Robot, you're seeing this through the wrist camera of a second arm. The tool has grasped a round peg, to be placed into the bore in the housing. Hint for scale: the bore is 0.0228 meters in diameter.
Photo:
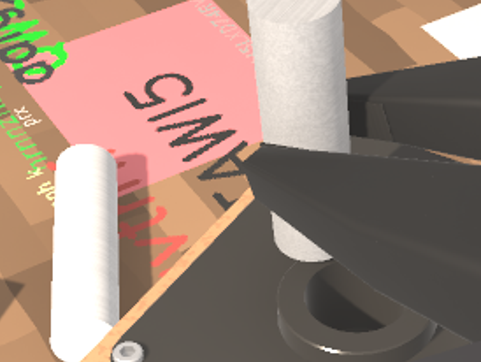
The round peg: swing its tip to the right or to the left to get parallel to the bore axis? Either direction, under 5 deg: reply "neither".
neither
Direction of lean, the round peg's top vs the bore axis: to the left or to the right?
Left
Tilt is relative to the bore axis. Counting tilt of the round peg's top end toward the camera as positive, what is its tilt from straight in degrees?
1.5°
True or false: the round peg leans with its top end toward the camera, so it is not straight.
True
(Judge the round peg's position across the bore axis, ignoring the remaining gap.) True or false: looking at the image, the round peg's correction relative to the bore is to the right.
True
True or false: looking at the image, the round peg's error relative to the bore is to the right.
False
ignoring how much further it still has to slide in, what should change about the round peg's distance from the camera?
make it closer
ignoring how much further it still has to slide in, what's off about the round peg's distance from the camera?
it's too far
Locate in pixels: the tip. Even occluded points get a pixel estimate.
(314,233)
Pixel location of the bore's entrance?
(357,294)
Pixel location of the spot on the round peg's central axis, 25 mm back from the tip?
(307,146)
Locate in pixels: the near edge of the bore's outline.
(359,332)
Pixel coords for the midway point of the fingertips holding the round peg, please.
(295,137)
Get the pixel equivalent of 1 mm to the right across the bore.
4.7
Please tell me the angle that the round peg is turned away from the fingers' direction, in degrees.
72.9
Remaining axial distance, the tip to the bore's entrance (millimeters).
2 mm
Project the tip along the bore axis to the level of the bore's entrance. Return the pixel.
(315,240)
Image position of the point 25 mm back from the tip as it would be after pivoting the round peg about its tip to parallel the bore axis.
(310,144)
